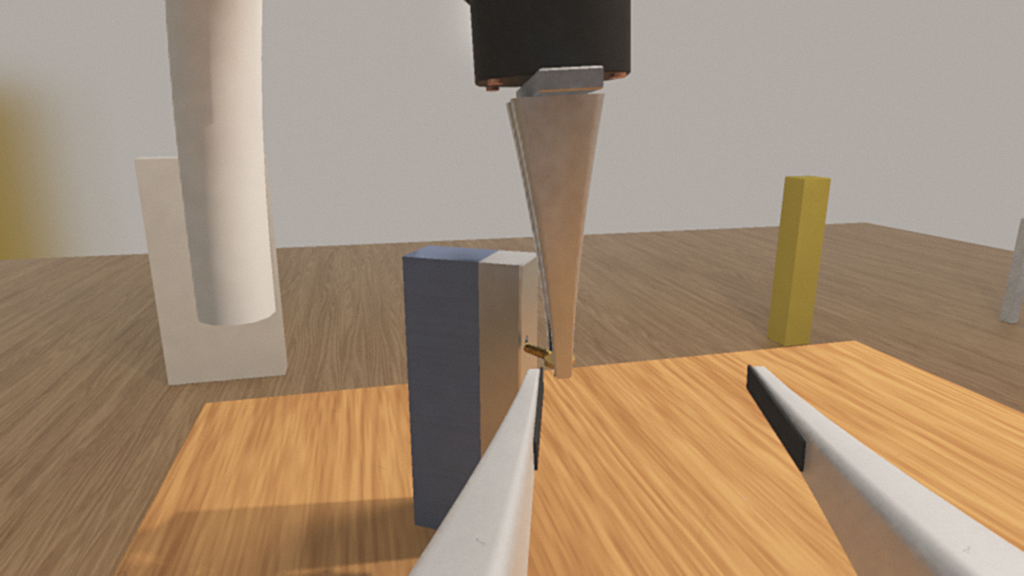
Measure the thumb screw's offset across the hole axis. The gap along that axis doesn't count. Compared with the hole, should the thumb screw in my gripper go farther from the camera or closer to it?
It should go farther from the camera.
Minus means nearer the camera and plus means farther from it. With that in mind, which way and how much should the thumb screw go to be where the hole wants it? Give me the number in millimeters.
+8 mm
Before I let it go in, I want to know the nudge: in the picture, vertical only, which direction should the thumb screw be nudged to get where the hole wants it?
Up
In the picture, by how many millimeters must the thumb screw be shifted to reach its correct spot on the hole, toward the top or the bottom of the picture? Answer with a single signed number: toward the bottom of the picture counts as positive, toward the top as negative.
-2 mm
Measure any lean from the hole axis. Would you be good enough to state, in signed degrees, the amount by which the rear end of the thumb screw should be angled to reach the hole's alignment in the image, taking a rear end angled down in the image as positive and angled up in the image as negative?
-11°
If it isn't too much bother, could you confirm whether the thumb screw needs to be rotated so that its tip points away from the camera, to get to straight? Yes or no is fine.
No
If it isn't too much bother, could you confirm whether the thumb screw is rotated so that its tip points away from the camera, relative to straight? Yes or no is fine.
Yes
